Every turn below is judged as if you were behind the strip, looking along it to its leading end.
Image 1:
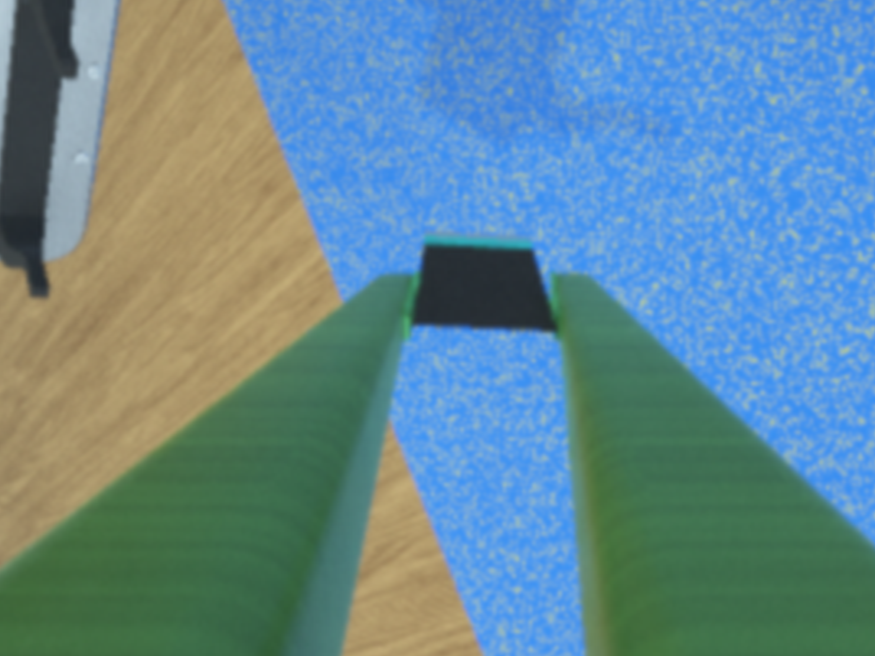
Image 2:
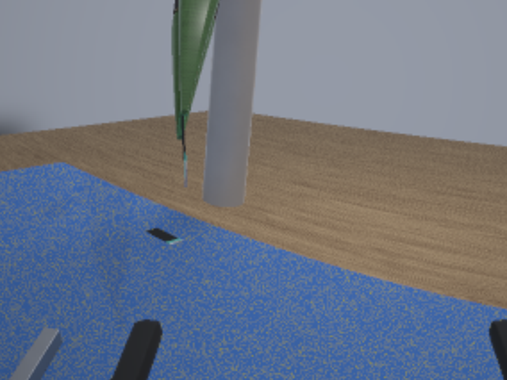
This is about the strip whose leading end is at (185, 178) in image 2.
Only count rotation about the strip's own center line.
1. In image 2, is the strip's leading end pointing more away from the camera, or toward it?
Toward
